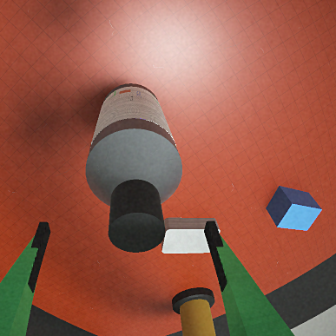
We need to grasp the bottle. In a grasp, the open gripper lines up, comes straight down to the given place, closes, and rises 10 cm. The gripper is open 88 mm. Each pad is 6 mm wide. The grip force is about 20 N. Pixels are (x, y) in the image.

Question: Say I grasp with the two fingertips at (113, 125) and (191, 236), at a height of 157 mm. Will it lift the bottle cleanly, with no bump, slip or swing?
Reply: No.
